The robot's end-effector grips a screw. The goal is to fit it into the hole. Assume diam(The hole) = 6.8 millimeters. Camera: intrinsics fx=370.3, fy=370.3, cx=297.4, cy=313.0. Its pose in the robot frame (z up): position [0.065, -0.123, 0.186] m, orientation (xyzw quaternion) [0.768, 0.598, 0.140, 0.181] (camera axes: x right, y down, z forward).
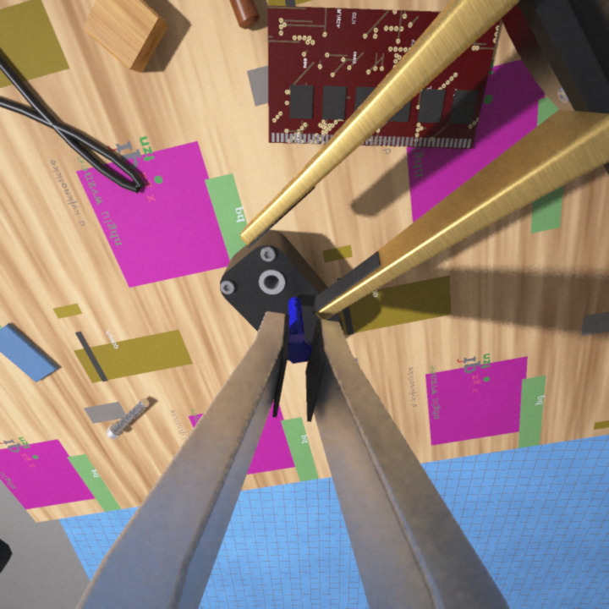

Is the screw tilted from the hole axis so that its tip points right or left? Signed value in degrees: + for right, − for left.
-2
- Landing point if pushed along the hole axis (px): (294, 300)
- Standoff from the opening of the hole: 0.003 m
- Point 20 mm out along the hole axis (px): (268, 300)
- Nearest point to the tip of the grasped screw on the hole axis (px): (271, 284)
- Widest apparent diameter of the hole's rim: 15 px
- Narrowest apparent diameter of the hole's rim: 14 px
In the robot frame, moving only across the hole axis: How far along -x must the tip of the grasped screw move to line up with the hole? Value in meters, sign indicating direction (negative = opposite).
0.011
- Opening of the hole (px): (271, 282)
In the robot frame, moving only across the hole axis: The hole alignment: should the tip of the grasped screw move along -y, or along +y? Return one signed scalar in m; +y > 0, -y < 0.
-0.008
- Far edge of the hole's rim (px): (271, 289)
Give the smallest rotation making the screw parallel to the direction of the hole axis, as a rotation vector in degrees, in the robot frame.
[2, -1, 0]
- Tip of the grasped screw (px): (294, 302)
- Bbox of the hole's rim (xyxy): [264, 275, 279, 289]
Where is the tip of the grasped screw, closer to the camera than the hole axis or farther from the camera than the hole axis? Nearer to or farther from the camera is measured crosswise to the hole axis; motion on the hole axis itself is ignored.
Farther
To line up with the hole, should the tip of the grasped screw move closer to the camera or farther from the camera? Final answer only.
Closer
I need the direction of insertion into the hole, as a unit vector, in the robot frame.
[0.00, 0.00, -1.00]
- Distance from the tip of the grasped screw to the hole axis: 0.014 m
